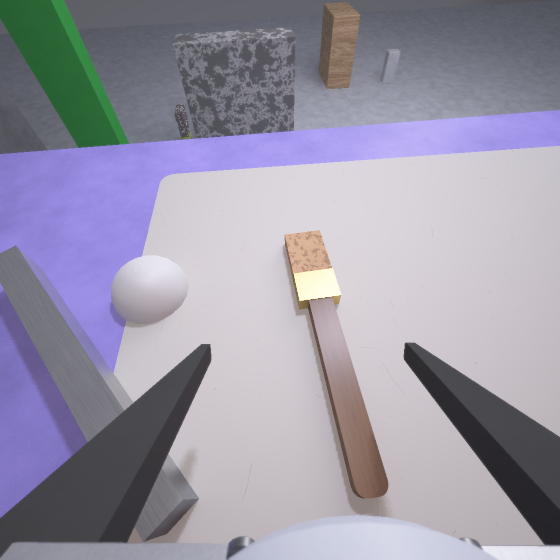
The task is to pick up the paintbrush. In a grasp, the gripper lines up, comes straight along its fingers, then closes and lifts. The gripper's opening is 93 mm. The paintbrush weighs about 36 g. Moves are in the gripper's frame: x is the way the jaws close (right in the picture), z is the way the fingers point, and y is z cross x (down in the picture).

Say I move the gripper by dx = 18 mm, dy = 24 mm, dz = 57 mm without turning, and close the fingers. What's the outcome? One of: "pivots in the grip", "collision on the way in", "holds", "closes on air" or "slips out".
holds

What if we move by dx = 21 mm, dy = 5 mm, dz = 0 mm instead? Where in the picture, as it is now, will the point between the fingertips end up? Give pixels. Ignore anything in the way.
[349, 359]

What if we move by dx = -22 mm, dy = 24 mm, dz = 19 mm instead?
[265, 373]

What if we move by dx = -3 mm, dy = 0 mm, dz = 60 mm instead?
[296, 308]

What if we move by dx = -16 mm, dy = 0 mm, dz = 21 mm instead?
[274, 332]

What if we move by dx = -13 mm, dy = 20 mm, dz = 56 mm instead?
[281, 338]

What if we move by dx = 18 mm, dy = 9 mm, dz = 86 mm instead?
[321, 307]

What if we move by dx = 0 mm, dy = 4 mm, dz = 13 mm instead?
[305, 345]

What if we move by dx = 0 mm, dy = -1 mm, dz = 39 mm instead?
[301, 319]
